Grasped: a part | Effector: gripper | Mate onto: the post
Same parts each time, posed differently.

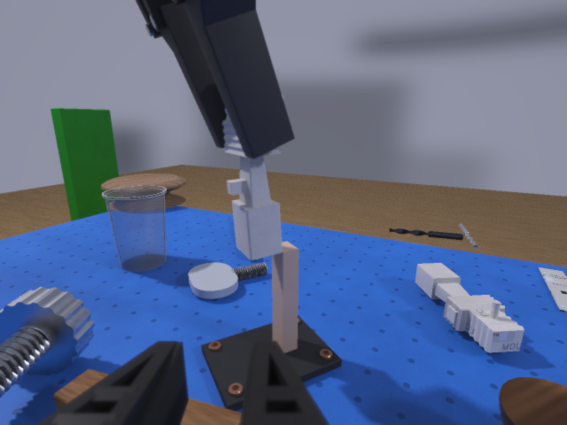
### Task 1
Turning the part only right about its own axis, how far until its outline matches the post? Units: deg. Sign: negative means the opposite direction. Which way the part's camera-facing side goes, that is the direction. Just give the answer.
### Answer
0

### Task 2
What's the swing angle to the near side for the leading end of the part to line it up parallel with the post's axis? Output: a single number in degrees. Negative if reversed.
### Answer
1

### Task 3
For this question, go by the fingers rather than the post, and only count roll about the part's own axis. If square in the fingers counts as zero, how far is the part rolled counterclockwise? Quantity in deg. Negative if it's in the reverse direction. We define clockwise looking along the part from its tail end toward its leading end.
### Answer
0

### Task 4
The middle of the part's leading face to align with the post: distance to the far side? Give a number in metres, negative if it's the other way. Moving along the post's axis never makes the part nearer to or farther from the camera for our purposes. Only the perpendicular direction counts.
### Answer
0.006
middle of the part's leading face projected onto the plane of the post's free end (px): [258, 251]

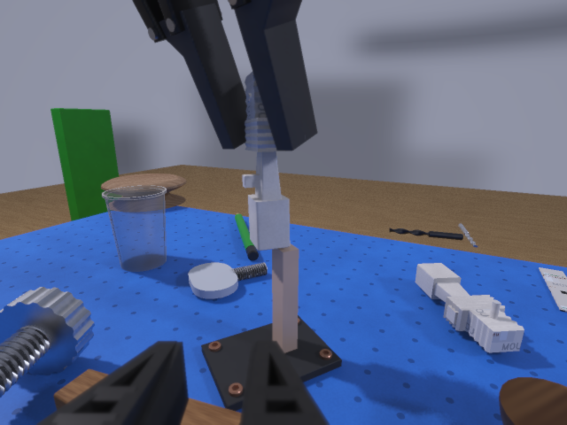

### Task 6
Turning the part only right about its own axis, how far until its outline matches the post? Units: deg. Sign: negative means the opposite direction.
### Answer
10

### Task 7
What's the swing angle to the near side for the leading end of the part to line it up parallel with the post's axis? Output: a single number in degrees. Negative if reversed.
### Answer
-2

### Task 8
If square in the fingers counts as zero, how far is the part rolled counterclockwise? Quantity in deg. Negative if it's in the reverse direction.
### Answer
-30

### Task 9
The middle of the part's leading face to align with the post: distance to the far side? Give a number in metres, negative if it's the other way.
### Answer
-0.002
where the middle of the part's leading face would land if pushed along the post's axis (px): [269, 244]

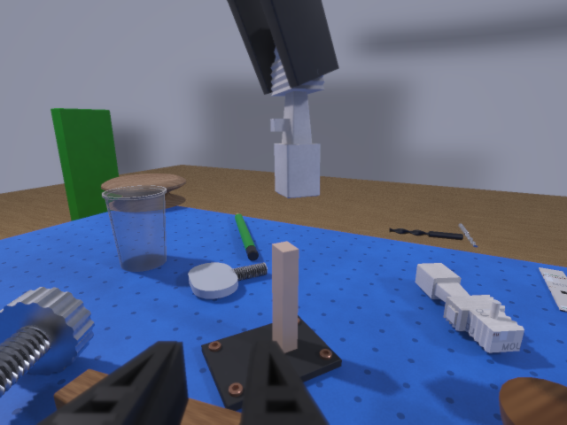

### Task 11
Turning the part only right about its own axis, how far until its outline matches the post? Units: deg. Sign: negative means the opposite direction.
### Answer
9

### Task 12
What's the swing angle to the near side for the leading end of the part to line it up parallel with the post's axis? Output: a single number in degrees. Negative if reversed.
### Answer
-2

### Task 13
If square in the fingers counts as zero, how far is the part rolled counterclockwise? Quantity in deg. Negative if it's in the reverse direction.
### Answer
0

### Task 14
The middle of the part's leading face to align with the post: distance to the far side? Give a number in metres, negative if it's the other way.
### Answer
-0.003
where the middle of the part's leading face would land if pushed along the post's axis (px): [295, 244]

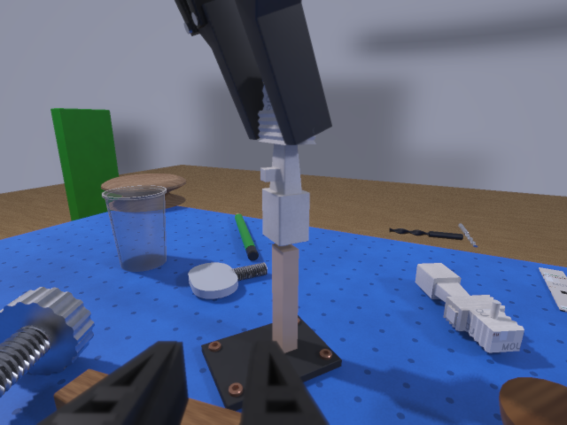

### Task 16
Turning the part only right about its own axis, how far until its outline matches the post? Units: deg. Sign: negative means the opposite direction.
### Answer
0

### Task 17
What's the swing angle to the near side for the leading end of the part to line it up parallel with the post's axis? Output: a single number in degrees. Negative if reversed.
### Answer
0

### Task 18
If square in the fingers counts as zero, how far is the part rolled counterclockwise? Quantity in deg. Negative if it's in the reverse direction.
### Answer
0

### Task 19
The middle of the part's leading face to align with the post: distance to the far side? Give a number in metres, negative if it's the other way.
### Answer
0.000
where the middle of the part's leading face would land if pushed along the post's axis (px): [285, 246]

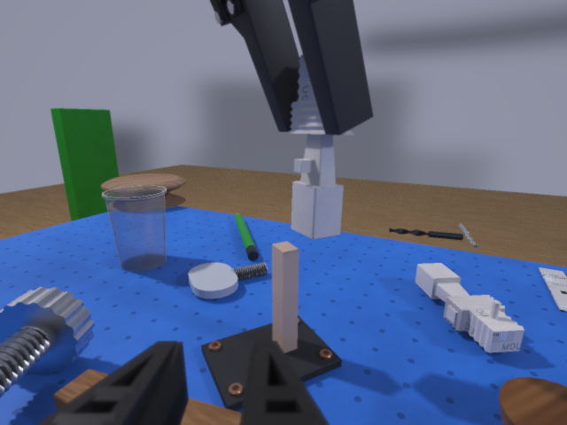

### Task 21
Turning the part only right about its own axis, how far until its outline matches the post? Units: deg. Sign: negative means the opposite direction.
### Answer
-2

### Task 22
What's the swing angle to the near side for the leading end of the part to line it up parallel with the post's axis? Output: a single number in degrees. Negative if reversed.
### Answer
-2

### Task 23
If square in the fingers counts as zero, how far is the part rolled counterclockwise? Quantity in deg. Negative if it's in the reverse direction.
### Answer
0

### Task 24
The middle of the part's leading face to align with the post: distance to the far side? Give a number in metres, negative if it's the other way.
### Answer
0.001
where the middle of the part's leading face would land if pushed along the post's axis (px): [314, 248]

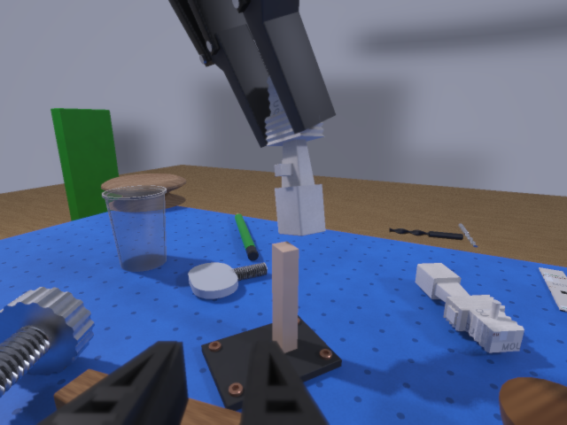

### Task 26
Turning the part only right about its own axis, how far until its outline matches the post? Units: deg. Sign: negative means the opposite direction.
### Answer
-9

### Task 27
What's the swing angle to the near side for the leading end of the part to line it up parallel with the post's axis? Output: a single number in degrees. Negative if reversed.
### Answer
-12

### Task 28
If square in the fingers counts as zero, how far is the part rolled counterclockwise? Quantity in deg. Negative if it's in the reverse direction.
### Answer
9

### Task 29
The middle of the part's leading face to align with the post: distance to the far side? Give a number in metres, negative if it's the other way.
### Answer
-0.005
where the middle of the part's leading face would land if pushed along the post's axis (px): [301, 243]
